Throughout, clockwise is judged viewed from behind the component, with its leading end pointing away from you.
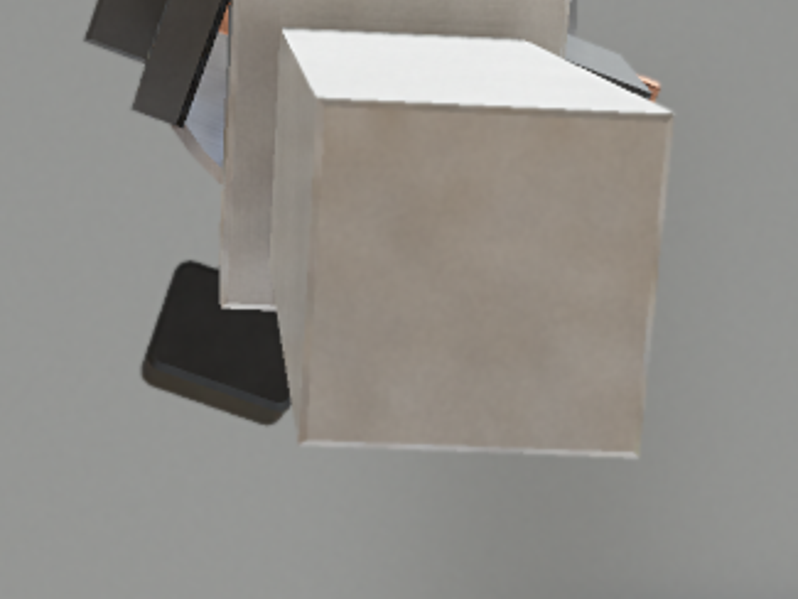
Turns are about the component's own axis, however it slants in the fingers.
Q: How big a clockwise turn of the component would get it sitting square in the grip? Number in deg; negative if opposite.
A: -17.9
